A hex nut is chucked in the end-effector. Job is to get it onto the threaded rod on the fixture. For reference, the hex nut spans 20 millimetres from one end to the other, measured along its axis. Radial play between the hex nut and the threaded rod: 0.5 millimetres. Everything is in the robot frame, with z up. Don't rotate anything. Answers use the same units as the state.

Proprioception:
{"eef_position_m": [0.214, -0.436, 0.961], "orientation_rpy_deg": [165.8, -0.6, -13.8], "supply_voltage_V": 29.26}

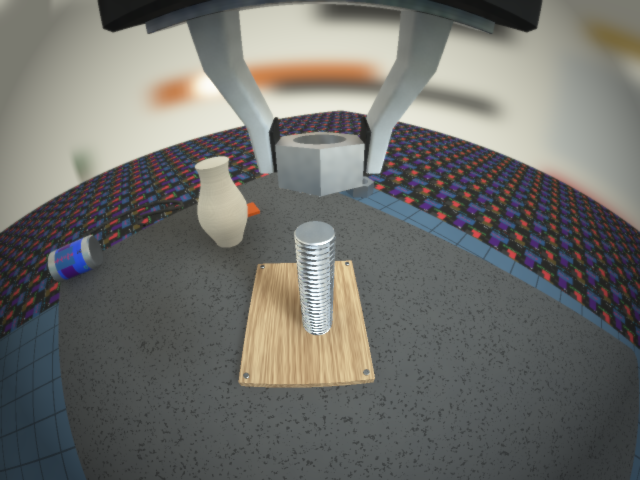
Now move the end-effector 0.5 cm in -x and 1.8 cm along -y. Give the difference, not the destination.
[-0.005, -0.018, 0.000]

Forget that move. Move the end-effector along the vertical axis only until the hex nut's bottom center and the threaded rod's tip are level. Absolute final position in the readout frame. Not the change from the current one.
[0.214, -0.436, 0.930]
